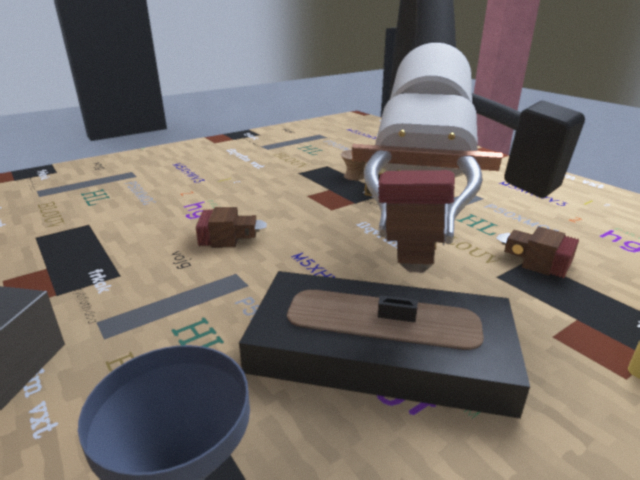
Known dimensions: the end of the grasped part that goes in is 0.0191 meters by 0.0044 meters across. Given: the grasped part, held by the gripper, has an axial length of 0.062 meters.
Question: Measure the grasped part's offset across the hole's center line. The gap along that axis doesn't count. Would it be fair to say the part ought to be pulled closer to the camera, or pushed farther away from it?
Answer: pulled
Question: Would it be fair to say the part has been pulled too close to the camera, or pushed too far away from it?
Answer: pushed
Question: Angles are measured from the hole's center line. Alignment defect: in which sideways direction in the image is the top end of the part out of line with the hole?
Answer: Left
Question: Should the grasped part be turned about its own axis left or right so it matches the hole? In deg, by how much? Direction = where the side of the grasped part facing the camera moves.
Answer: 1° right
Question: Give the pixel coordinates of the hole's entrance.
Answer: [398, 301]
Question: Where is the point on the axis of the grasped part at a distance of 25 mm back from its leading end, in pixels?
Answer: [416, 235]
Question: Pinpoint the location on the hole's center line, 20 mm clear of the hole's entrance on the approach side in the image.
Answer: [400, 274]
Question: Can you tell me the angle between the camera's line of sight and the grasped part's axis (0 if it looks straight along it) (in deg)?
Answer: 57
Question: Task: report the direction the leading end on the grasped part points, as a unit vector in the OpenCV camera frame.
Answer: [0.10, 0.88, 0.47]
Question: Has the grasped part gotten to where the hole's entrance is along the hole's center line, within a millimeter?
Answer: No
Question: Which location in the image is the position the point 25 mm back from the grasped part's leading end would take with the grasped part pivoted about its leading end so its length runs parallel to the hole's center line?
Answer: [420, 235]
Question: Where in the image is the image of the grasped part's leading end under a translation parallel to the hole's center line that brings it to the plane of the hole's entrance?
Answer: [413, 298]
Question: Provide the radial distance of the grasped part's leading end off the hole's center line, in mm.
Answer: 10.7
